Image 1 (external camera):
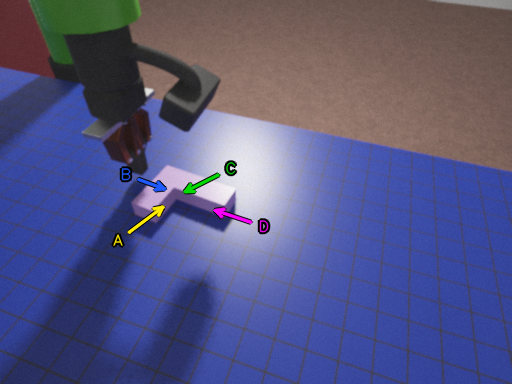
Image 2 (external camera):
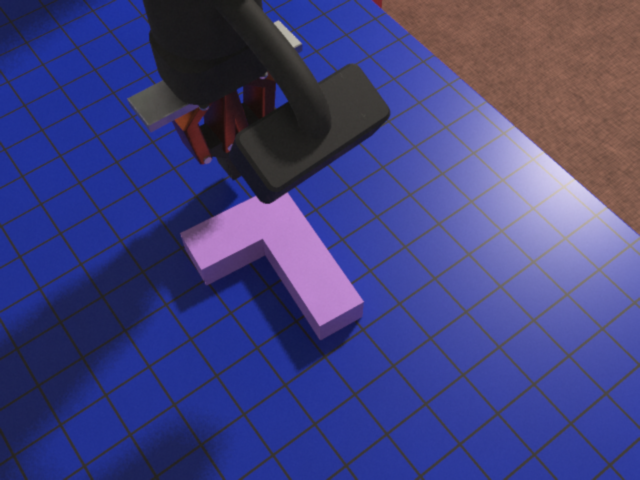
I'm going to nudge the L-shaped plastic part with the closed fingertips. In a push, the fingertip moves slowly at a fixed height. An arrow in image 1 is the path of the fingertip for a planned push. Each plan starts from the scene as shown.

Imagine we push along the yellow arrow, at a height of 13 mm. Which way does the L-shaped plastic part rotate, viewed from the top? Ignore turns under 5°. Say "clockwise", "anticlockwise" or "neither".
neither

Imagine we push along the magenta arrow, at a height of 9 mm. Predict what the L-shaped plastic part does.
It slides along with almost no turn.

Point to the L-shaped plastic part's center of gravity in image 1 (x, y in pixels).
(183, 193)
